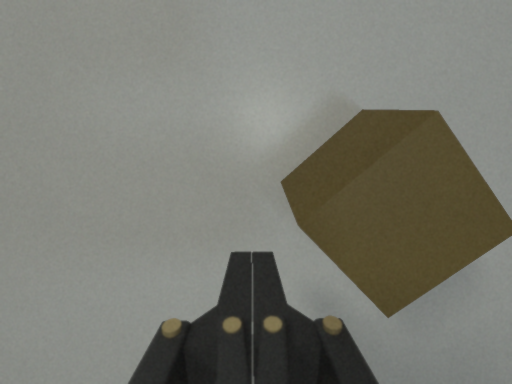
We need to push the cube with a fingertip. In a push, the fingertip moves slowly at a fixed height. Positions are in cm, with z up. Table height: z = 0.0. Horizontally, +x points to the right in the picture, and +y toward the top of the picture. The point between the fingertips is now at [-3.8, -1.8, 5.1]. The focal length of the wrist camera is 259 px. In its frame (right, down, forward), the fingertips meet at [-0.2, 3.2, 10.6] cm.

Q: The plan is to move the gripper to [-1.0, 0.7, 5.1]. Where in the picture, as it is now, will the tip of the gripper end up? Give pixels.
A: [324, 212]

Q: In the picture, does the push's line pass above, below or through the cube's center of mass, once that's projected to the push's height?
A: Above it

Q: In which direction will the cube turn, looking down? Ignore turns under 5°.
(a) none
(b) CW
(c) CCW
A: b

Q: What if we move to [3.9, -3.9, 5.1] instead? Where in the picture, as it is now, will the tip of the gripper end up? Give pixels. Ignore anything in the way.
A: [426, 307]

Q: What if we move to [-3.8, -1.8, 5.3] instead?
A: [252, 272]

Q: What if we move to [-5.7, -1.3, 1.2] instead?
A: [217, 219]
